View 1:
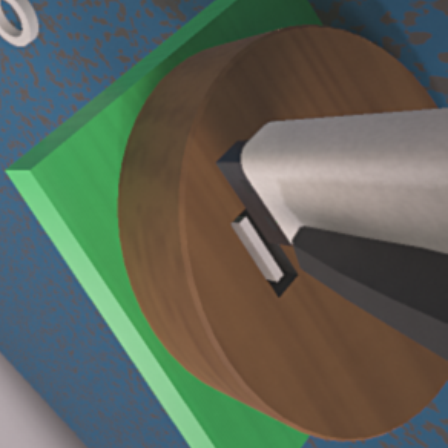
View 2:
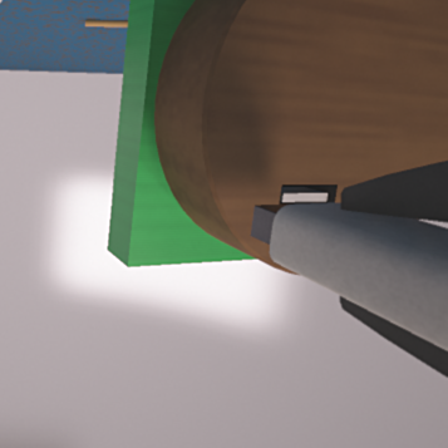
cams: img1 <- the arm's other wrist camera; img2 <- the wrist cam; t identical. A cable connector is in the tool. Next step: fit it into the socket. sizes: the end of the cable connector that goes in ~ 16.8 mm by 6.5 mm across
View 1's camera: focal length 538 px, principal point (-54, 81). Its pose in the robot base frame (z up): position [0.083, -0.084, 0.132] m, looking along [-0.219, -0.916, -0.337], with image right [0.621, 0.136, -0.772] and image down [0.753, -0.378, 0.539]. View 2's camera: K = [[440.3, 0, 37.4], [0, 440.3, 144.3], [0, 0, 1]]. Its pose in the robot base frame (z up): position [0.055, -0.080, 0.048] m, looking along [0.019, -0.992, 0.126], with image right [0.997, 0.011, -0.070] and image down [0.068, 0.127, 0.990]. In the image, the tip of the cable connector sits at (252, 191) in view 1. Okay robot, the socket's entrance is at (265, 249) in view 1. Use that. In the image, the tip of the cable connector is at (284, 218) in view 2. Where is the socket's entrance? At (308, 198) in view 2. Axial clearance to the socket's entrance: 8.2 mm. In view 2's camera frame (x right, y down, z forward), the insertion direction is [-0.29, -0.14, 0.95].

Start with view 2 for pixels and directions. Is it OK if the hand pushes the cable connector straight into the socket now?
No. Move the cable connector 5.9 mm up in the image and 14.4 mm away from the camera. Then push it straight in.
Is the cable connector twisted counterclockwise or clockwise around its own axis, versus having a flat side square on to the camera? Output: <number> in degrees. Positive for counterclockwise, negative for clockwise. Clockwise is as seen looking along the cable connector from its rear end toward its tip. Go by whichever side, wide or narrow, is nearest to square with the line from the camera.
18.7
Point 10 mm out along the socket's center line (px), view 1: (315, 258)
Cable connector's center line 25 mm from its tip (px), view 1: (416, 201)
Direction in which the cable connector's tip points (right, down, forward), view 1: [-0.29, 0.14, 0.95]
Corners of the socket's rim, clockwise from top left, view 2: (281, 184), (337, 184), (333, 211), (277, 213)
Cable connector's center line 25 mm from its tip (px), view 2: (418, 270)
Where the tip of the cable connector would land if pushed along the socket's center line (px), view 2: (254, 207)
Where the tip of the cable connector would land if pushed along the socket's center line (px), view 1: (215, 189)
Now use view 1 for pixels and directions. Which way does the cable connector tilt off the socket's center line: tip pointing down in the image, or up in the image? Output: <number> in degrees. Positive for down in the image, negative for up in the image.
-0.7
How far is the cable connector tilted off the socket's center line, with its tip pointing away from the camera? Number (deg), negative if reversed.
0.9
